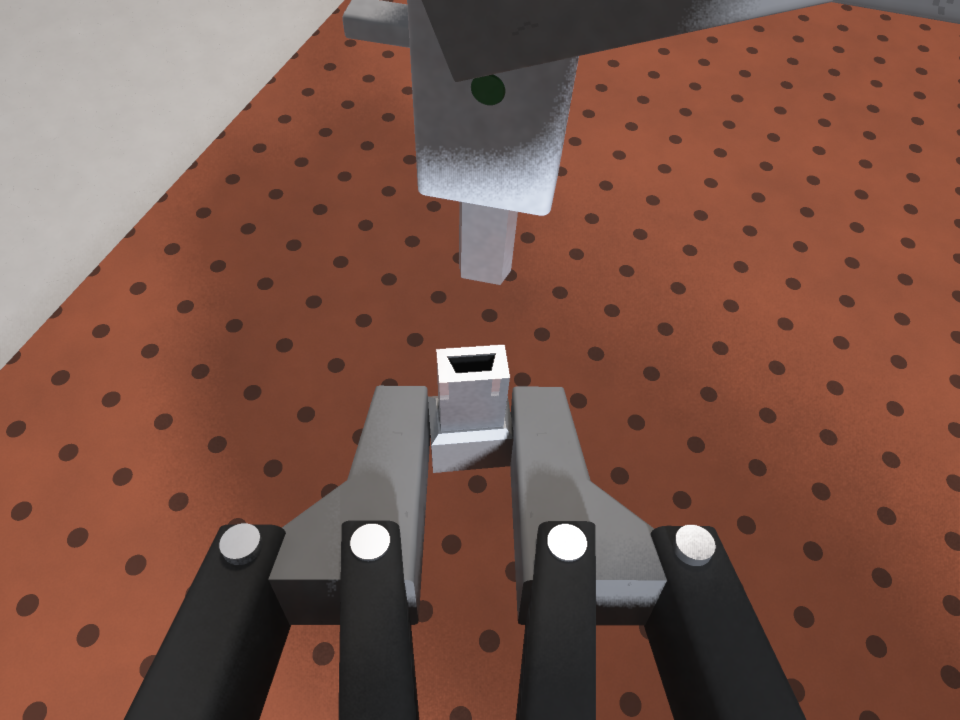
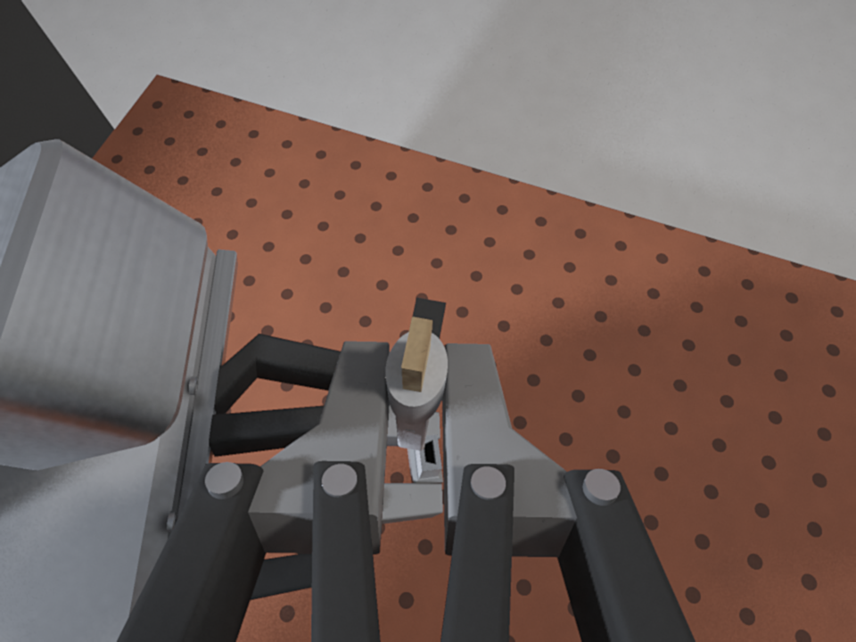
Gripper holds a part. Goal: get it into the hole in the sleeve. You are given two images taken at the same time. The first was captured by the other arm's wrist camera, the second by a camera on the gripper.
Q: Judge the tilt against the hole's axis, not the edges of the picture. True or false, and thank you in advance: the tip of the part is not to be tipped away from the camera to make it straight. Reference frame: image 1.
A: True

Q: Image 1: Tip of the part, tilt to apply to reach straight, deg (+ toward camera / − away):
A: 3°

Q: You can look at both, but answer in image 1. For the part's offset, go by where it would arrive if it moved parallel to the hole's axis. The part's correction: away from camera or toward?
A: Away from the camera.

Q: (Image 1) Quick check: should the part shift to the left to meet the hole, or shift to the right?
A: It should shift to the left.

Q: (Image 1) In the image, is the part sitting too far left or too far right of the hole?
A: Right

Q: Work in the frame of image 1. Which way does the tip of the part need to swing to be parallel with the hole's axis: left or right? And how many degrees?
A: 0°

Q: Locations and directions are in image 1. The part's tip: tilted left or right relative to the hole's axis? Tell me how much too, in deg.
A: 0°

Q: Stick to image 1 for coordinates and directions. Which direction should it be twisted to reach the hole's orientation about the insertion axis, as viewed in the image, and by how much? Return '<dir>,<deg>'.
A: counterclockwise,18

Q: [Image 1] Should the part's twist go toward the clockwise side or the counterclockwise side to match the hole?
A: counterclockwise
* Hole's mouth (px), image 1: x=472, y=363
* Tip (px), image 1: x=482, y=274
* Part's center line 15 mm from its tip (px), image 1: x=490, y=150
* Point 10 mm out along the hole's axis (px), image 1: x=474, y=314
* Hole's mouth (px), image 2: x=429, y=452
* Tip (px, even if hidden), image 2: x=415, y=435
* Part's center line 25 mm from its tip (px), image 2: x=415, y=406
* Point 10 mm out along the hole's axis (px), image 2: x=432, y=444
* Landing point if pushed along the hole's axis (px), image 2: x=410, y=454
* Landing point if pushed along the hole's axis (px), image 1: x=476, y=396

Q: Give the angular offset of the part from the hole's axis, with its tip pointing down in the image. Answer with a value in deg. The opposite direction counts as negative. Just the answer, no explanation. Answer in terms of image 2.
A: 0

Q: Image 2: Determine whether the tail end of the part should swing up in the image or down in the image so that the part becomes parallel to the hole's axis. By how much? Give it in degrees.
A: 0°

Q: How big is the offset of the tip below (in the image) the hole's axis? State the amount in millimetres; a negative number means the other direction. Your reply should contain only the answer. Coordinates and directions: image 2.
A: +1

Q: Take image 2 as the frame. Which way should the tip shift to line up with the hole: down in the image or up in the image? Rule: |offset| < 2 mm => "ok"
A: ok
